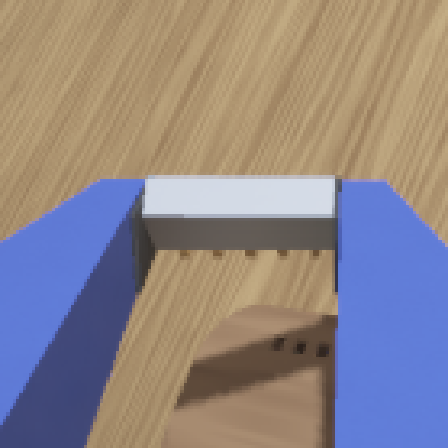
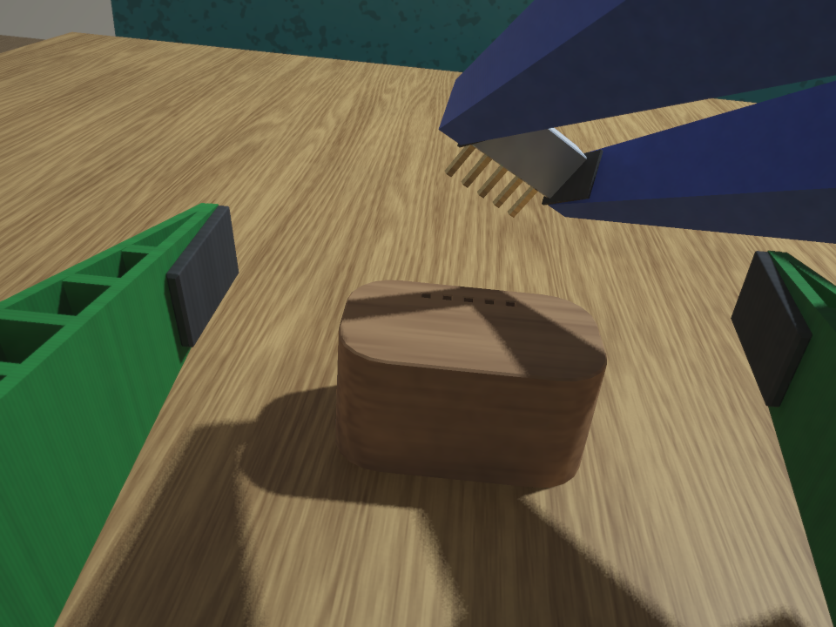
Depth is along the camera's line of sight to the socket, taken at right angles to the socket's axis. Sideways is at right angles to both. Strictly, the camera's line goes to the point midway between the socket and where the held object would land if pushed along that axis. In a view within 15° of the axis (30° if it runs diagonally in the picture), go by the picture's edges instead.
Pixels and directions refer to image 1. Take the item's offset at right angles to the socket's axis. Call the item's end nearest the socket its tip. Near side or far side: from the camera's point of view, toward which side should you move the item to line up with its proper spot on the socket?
Near side
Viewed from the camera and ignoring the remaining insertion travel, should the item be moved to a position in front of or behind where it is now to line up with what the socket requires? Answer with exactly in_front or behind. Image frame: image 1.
in_front
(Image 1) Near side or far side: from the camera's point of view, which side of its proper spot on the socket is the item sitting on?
Far side
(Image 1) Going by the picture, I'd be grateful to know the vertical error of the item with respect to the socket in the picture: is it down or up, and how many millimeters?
Up, 5 mm
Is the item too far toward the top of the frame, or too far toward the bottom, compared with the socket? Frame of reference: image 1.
Too far toward the top
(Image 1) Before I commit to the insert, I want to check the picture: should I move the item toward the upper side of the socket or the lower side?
Move it toward the lower side in the picture.
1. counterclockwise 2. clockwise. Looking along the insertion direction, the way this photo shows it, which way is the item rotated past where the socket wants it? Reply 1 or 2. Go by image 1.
1
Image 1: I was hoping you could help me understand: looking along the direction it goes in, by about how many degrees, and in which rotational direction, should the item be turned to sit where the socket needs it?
20° clockwise
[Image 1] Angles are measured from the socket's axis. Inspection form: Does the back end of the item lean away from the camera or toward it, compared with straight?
The back end leans 31° toward the camera.
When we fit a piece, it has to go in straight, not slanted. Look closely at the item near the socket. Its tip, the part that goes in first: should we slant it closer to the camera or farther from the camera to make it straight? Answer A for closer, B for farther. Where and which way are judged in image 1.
A
